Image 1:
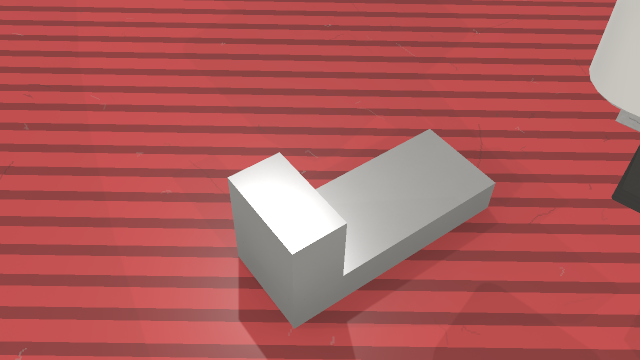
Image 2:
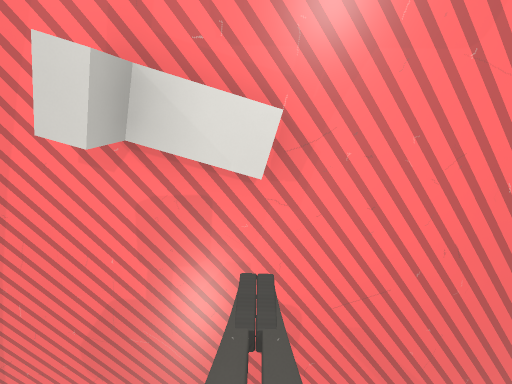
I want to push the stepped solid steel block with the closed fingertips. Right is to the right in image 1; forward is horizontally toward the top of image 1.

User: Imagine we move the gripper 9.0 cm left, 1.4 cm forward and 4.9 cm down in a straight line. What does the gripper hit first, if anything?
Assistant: The stepped solid steel block
